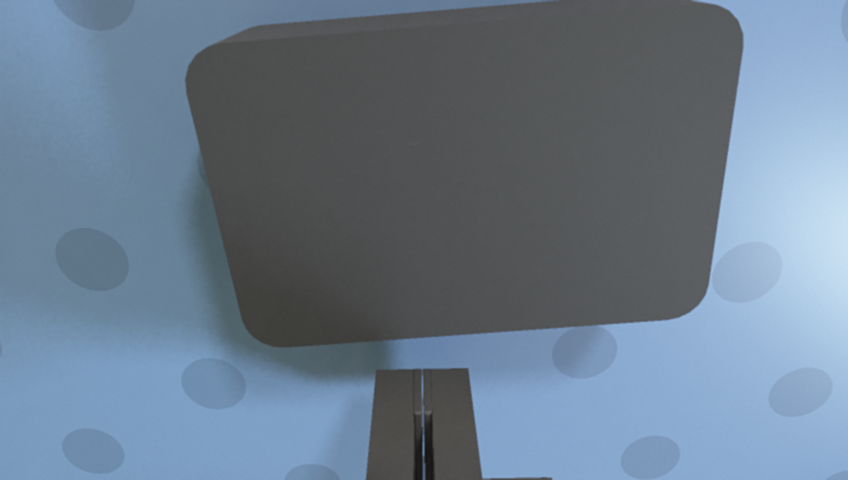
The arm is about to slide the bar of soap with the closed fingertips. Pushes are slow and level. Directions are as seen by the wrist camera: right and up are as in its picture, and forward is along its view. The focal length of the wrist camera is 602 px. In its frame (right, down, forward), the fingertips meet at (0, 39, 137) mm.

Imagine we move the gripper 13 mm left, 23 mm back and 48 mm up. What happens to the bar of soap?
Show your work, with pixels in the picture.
The push goes from (422, 409) to (355, 190).
In the picture, it goes mostly up.
The center of mass is at (462, 172). Projected to the push's height, it's at (463, 177).
The push's line passes left of the center of mass.
Pushing up, left of the center of mass, turns it clockwise.
Answer: It slides, and turns clockwise by about 30° (seen from above).
